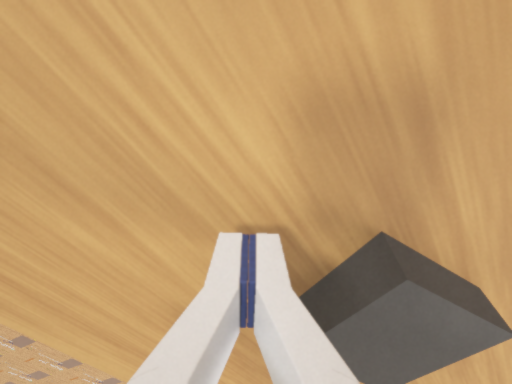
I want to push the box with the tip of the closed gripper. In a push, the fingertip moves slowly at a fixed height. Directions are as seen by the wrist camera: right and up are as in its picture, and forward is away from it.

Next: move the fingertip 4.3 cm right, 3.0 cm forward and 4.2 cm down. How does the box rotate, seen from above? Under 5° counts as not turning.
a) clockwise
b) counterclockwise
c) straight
b

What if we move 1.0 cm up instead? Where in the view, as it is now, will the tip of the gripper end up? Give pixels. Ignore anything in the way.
(248, 229)
